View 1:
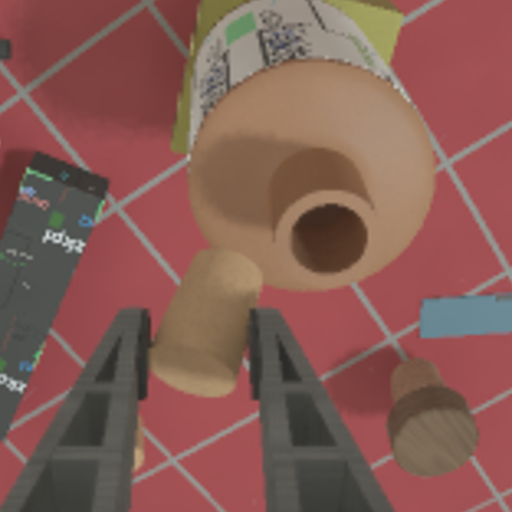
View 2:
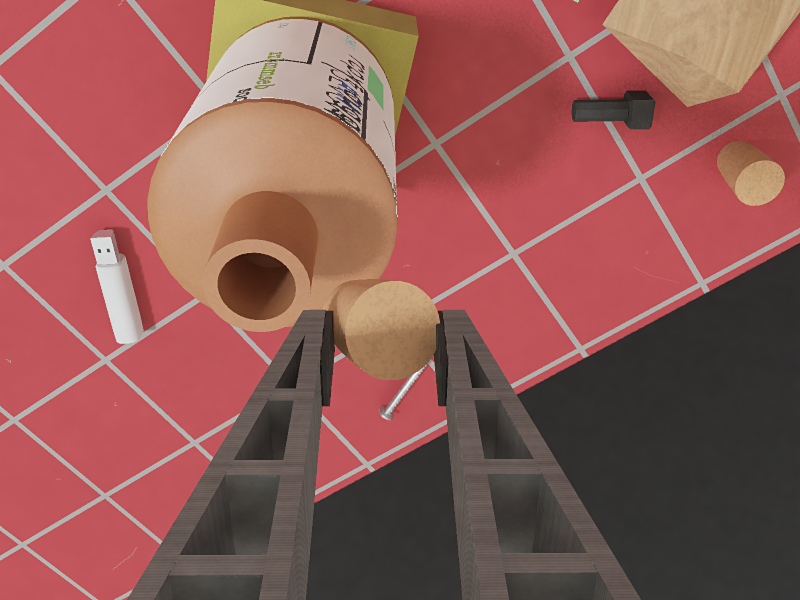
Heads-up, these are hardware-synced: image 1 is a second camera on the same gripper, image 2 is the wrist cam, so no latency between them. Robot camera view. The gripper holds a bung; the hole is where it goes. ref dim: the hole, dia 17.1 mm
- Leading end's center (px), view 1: (227, 271)
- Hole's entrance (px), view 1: (329, 239)
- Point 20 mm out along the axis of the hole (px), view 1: (341, 285)
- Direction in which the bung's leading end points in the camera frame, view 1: [0.30, -0.79, 0.53]
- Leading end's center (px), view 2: (356, 315)
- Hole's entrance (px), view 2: (256, 287)
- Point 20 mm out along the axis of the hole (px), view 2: (243, 338)
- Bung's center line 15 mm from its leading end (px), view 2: (378, 324)
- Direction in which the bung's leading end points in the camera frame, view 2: [-0.32, -0.09, 0.94]
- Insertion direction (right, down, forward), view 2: [-0.02, -0.52, 0.86]
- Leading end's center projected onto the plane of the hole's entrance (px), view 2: (358, 283)
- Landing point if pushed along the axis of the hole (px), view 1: (226, 242)
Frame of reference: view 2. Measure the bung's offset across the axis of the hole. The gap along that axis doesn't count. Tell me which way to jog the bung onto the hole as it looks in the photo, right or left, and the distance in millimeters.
Left, 21.7 millimeters
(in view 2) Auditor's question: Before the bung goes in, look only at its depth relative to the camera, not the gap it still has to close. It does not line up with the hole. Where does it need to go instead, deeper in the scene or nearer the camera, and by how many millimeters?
Deeper in the scene, 4.8 mm
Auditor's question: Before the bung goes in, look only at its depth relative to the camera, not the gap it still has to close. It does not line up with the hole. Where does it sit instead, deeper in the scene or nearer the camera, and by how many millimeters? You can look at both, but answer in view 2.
Nearer the camera, 4.8 mm
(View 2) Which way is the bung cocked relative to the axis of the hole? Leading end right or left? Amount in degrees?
13 degrees left
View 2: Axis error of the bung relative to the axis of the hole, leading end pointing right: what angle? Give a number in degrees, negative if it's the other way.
-13
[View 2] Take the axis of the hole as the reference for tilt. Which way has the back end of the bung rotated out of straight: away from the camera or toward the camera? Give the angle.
Toward the camera, 28°
